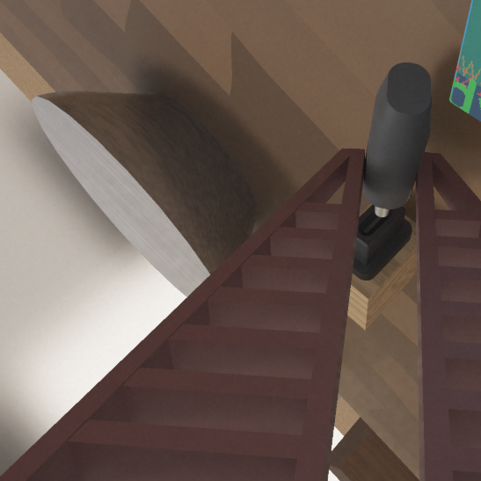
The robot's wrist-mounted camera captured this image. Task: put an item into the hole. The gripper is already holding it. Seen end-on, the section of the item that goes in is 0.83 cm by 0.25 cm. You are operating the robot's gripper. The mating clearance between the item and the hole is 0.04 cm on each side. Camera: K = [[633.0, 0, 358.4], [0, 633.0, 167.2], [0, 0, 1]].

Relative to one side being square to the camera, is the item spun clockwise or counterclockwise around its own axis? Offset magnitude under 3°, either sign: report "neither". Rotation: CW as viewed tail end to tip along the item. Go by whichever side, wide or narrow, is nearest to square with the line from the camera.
Counterclockwise
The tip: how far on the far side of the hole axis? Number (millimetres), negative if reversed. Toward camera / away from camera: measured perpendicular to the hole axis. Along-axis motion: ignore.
-0.5
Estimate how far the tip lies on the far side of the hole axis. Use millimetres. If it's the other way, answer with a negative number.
-0.5
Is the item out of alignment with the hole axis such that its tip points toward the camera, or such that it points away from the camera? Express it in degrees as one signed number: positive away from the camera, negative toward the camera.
3
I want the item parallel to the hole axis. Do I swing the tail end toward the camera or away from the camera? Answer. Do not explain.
Away
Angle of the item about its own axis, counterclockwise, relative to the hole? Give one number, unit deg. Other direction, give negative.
37
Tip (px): x=382, y=197
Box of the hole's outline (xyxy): [358, 202, 394, 236]
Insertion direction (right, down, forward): [-0.02, 0.57, 0.82]
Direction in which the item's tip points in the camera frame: [-0.09, 0.52, 0.85]
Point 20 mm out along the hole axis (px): x=382, y=159
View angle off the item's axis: 30°
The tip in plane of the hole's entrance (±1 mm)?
No
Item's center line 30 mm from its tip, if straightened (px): x=394, y=87
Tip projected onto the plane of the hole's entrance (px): x=380, y=221
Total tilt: 5°
